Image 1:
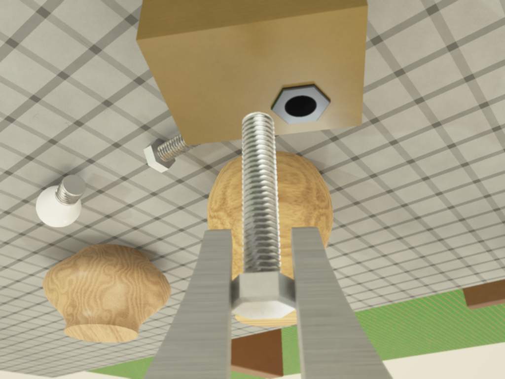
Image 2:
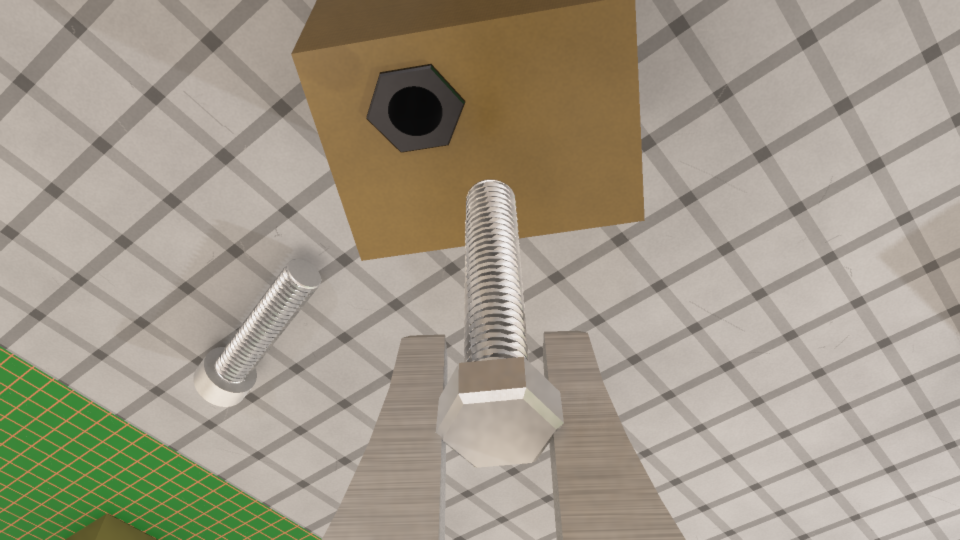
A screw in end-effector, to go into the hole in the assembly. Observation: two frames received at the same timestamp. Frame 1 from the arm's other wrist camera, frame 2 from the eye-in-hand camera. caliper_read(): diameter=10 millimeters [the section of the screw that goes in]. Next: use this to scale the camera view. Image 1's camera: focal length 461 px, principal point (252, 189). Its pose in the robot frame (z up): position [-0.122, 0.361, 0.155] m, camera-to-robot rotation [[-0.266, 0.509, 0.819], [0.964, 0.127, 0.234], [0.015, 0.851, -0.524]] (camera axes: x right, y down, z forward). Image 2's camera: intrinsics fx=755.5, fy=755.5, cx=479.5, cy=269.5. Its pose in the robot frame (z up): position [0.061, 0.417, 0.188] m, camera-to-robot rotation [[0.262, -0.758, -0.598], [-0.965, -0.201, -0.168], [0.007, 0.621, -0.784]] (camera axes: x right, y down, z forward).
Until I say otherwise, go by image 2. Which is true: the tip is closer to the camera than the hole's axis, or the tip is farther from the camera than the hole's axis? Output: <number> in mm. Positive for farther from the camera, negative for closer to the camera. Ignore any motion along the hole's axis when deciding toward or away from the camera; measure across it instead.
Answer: 10.2

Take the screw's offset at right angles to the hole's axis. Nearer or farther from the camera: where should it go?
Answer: nearer

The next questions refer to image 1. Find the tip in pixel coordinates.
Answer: (258, 121)

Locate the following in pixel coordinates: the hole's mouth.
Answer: (300, 106)

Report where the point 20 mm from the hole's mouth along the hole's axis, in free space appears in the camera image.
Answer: (304, 153)

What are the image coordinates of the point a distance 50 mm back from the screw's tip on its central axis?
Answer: (262, 275)

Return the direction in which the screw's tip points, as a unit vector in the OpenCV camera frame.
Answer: [-0.01, -0.85, 0.52]

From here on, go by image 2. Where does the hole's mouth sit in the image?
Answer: (415, 111)

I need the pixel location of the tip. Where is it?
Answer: (490, 199)

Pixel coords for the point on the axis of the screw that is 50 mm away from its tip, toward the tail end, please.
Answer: (497, 386)

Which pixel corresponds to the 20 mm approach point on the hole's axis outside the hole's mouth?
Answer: (408, 161)

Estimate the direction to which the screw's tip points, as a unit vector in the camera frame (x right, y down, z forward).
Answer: [-0.01, -0.62, 0.78]

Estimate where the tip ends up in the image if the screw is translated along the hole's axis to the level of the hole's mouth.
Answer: (489, 158)

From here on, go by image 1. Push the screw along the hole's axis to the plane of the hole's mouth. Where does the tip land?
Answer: (257, 83)
